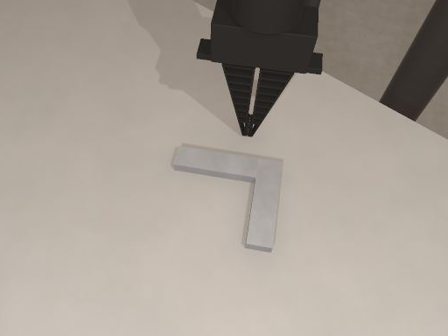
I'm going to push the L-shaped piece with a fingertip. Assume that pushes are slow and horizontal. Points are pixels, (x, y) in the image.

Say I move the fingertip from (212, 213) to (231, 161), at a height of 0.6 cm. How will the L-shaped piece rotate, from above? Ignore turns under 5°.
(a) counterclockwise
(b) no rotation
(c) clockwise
c
